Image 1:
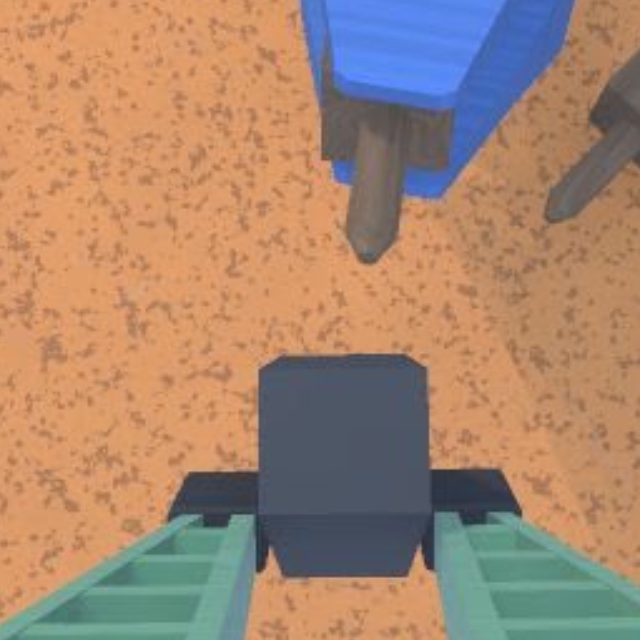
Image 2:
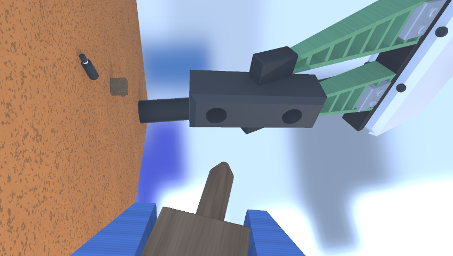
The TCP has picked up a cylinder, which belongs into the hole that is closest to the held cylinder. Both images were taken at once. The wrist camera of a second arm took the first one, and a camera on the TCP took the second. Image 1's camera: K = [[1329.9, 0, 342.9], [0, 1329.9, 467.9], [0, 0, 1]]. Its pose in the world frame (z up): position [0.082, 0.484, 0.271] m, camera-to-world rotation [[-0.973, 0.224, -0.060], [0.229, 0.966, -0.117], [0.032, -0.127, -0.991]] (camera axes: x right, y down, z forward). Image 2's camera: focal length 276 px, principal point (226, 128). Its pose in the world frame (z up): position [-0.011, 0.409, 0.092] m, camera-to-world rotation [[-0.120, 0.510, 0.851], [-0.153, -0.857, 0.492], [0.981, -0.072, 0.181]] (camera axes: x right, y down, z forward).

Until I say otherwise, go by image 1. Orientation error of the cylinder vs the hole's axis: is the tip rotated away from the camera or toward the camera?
toward
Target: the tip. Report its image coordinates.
(367, 258)
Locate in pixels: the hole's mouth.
(343, 441)
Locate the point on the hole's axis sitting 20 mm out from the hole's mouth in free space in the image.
(341, 288)
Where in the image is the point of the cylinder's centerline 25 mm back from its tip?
(387, 115)
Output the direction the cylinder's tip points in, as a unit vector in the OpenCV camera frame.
[-0.12, 0.86, -0.49]
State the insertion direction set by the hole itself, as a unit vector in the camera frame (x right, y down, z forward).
[0.01, 0.98, -0.20]
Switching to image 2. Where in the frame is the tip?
(224, 165)
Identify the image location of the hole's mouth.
(216, 115)
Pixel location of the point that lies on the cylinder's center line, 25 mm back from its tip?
(202, 244)
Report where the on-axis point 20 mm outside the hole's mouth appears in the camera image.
(221, 160)
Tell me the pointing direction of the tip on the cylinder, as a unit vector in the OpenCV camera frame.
[0.19, -0.60, 0.78]
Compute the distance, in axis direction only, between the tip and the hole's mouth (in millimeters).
24.0 mm
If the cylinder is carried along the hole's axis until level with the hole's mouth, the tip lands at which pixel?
(217, 108)
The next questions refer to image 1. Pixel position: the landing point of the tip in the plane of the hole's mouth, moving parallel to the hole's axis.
(370, 440)
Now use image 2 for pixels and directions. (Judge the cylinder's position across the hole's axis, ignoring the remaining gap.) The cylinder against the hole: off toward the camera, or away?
toward the camera
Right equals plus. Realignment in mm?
-0.7 mm
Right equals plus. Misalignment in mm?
0.7 mm
